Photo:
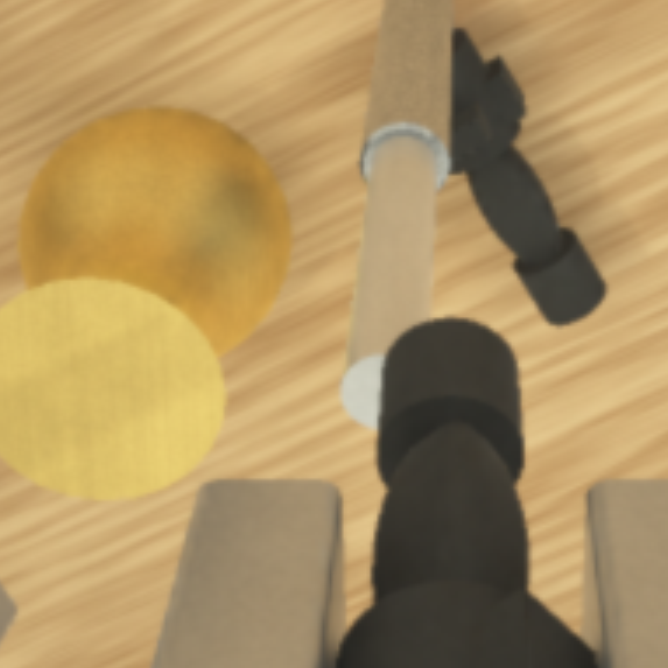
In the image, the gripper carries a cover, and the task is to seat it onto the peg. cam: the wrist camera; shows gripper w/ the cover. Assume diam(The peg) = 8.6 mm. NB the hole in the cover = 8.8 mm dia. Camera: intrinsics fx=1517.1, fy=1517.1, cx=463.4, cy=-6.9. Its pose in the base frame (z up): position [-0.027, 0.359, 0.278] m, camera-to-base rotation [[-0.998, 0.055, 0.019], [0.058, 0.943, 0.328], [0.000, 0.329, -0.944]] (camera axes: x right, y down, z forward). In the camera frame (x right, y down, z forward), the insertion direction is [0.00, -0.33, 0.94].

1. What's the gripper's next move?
Tilt the cover's back end 2 deg to the near side, pivoting on its leading end. Move the cover 6.3 mm left and 2.7 mm to the far side. Then push it straight on.

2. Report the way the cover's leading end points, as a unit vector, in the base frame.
[0.01, -0.04, -1.00]

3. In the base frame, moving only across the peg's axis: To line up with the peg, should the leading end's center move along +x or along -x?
+x

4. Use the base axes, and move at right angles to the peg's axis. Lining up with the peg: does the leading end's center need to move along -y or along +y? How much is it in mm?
+y, 2.0 mm
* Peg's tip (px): (384, 392)
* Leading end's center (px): (450, 374)
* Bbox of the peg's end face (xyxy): [340, 354, 428, 430]
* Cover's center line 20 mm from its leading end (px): (450, 515)
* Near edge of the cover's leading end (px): (453, 315)
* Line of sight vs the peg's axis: 34 deg
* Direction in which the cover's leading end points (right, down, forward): [-0.01, -0.36, 0.93]

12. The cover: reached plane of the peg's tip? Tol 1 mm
Yes
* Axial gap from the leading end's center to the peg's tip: 0.4 mm
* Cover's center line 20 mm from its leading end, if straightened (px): (448, 508)
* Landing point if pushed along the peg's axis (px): (450, 371)
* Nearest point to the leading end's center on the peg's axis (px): (384, 395)
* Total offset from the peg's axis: 6.8 mm
